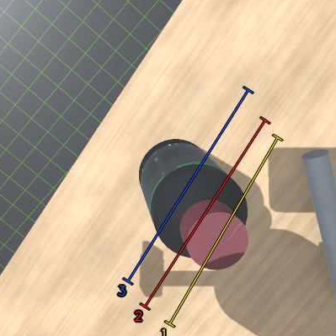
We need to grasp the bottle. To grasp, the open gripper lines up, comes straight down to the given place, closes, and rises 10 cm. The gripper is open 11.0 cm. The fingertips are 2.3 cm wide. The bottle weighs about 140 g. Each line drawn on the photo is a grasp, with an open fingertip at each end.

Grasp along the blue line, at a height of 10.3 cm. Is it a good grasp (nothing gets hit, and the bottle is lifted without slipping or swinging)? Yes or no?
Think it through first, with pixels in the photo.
Open fingertips: (127, 281) and (248, 90)
Way in: clear.
The fingers overlap it by 2.0 cm from their tips.
They meet a corner or a slope.
That's too steep for friction to hold.
Answer: No
